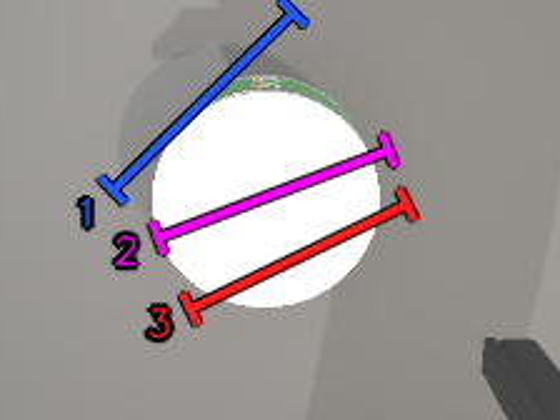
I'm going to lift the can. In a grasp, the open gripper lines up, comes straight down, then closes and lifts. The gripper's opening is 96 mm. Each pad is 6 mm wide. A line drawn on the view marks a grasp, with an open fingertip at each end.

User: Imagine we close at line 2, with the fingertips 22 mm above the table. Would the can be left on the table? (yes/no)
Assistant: no
